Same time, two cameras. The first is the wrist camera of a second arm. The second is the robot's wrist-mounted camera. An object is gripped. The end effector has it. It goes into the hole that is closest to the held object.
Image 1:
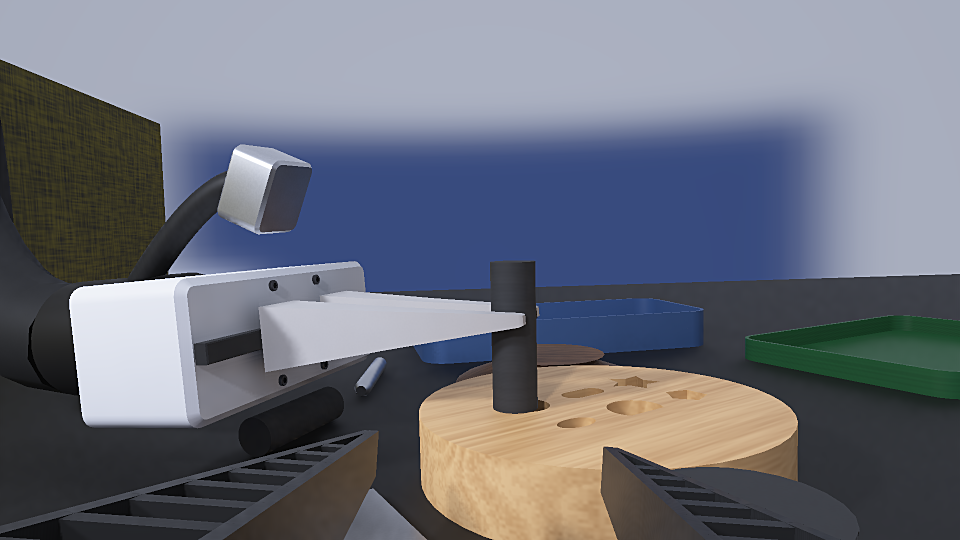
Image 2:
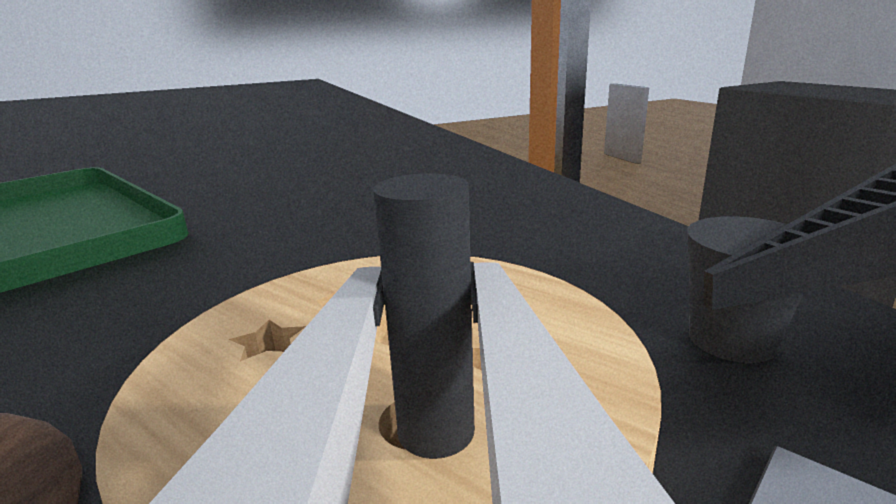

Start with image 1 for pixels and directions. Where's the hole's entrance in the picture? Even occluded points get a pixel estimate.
(526, 405)

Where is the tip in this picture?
(515, 407)

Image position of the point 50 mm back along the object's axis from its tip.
(513, 289)

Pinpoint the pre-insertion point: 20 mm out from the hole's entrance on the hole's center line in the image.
(525, 359)

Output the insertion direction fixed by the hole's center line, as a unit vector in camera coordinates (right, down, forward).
[0.02, 1.00, 0.06]

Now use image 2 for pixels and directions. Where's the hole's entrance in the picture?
(418, 420)

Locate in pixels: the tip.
(436, 429)

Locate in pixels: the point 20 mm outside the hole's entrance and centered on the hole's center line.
(413, 353)

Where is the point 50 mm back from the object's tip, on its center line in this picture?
(424, 240)

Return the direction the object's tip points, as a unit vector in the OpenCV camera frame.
[0.04, 0.92, 0.39]

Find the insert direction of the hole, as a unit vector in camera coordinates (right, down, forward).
[0.04, 0.92, 0.39]

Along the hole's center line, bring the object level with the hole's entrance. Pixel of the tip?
(436, 430)

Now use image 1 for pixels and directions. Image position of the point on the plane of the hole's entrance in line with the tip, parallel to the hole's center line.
(515, 407)

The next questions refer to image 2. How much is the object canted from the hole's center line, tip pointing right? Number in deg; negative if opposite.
0

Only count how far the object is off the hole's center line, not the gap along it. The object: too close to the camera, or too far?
Too close

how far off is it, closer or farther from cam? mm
closer, 4.0 mm

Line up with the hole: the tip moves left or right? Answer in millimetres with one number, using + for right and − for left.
-4.2

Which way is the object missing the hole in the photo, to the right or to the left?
It's missing it to the right.
